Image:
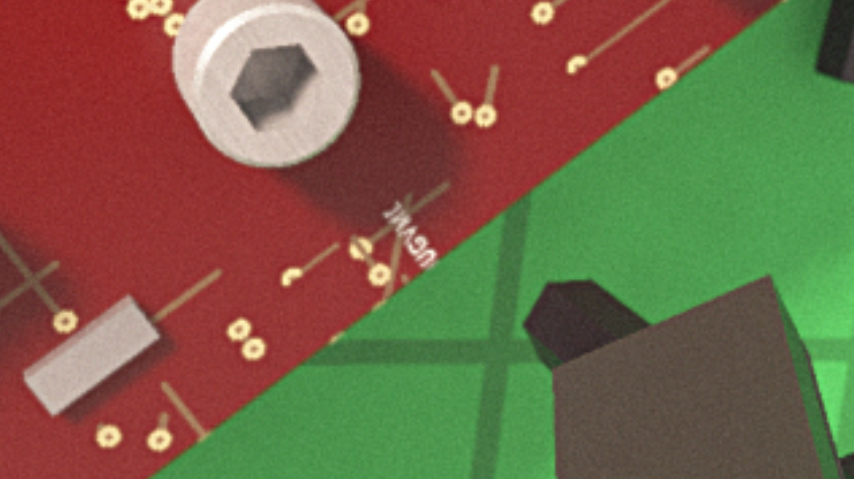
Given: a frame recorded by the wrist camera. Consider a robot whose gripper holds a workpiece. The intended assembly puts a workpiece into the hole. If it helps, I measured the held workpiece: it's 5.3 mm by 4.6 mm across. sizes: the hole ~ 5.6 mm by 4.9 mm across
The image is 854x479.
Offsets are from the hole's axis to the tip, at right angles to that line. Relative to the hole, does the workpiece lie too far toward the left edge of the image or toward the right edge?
It lies too far toward the right edge.
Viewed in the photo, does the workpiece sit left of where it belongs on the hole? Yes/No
No
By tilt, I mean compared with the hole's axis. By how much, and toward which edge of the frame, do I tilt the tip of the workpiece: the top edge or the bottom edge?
3° toward the top edge
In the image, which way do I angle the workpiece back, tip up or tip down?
Tip up
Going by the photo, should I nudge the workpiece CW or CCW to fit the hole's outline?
Nudge it 7° CCW.
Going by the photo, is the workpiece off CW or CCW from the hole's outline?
It's off 7° CW.
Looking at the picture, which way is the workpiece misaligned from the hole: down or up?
Down
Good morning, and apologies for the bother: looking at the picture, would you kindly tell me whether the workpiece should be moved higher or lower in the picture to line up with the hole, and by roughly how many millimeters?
Higher, by 11.3 mm
